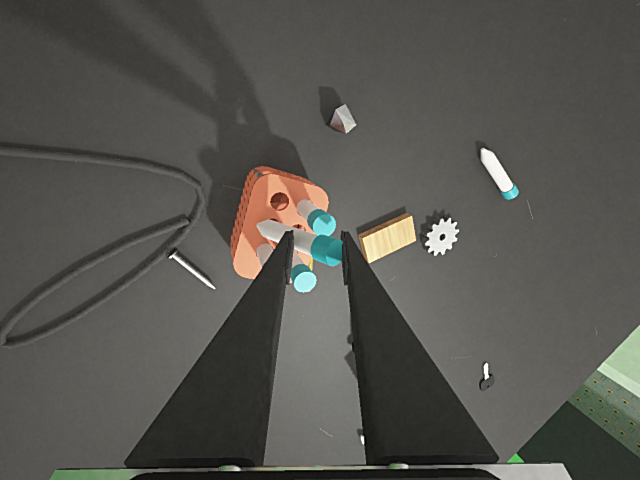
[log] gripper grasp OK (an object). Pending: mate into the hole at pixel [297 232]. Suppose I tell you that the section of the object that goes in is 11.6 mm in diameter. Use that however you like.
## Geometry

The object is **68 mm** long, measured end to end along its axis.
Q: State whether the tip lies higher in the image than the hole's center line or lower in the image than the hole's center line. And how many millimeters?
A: Higher, 9.6 mm
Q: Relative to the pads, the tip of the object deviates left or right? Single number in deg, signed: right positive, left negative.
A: -44
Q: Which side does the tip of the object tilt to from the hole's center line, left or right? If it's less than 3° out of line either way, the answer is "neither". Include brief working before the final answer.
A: Tip at [258, 225]
50 mm back along its center line: [311, 244]
If it were straight, that would be at [273, 257]
The difference has a component of 40.4 px right
At about 1.89 px/mm, that's 40.4 / 1.89 = 21.4 mm
Its back end leans asin(21.4 / 50) = 25° that way, so its tip points left
Answer: Left
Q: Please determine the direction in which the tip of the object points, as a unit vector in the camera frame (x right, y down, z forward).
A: [-0.72, -0.24, 0.66]
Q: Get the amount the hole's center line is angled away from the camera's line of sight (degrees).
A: 26°
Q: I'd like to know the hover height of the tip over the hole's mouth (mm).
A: 2.0 mm
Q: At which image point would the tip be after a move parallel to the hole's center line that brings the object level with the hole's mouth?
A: [257, 224]
